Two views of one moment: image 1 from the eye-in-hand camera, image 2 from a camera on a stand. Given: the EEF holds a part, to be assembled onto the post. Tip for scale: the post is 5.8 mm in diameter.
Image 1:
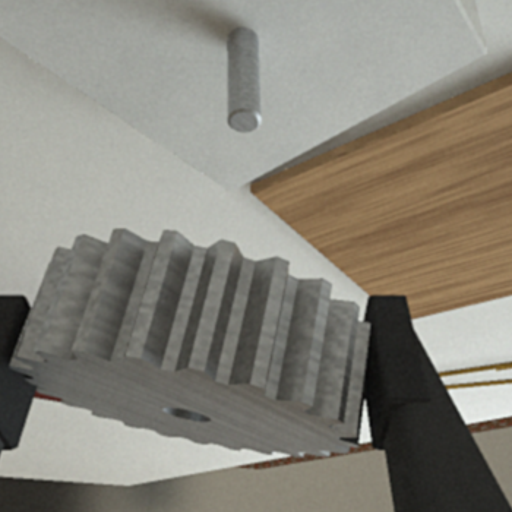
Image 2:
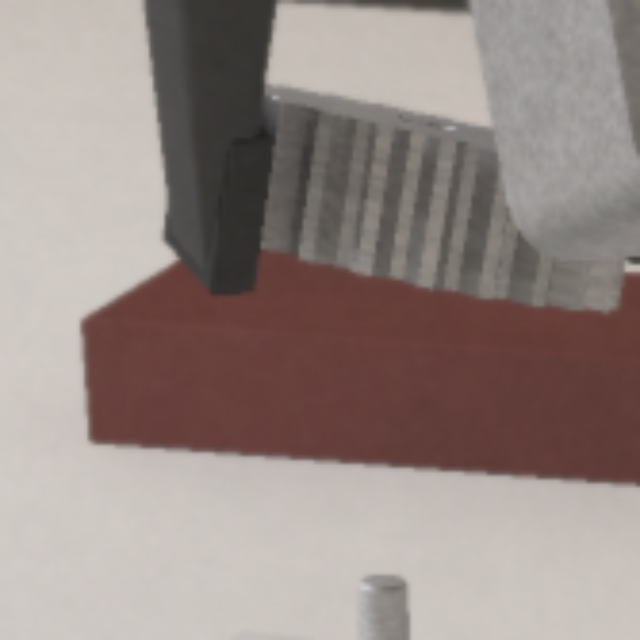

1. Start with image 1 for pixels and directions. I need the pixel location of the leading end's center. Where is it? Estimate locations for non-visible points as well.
(211, 317)
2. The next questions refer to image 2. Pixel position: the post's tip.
(382, 580)
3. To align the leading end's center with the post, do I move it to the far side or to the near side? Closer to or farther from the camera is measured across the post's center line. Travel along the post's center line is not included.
Near side
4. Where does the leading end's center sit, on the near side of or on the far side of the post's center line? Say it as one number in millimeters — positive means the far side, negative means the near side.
4.6
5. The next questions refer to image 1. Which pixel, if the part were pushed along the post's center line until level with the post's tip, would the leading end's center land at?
(213, 132)
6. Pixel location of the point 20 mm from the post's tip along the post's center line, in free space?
(245, 224)
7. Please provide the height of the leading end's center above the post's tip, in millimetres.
34.6
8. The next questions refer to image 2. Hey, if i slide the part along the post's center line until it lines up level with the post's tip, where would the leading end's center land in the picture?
(414, 568)
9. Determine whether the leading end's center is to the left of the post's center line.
No
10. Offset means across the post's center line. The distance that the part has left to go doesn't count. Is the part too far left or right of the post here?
right
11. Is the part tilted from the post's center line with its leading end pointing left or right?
Left
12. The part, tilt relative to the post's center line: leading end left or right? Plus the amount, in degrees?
11° left
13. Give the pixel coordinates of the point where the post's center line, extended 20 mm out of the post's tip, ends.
(377, 405)
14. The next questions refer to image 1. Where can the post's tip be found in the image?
(244, 122)
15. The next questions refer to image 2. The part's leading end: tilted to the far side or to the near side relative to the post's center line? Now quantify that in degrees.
6° to the near side
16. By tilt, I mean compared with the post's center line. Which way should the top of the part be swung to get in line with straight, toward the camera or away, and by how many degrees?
Toward the camera, 6°
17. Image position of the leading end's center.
(406, 263)
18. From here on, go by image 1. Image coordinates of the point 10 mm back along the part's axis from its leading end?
(195, 381)
